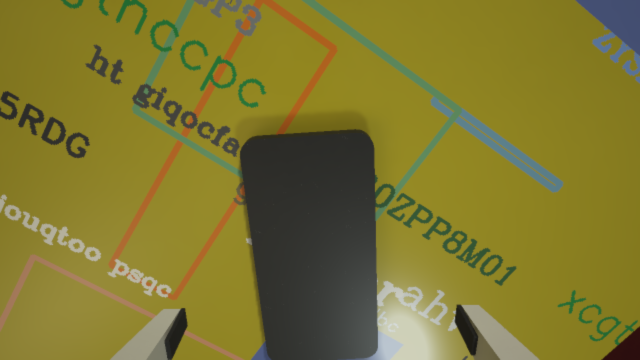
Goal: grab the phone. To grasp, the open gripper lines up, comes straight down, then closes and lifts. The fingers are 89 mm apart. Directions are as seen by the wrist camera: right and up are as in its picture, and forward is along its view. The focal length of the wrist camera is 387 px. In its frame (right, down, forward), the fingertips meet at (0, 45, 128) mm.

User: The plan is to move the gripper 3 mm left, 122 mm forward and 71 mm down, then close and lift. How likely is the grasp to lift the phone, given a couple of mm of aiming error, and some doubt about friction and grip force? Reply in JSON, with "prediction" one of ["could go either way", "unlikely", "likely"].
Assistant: {"prediction": "unlikely"}
